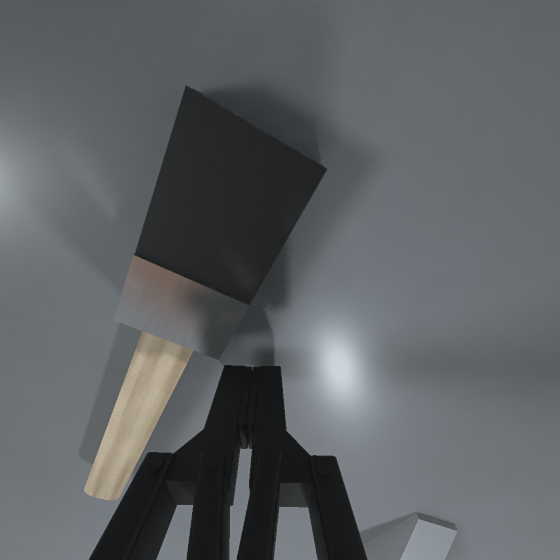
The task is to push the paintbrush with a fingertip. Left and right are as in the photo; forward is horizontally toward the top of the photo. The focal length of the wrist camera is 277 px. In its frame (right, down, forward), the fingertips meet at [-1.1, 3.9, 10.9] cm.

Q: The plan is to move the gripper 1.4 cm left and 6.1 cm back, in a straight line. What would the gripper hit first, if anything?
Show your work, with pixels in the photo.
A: Path of the gripper's tip: [253, 379] to [231, 465]
Height above the table: 0.8 cm to 0.8 cm
Nothing is in the way.
Answer: Nothing

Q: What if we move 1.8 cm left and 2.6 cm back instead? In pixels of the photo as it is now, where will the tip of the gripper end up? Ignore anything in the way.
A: [214, 421]

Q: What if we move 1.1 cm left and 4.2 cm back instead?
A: [234, 443]

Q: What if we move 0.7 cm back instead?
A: [254, 392]
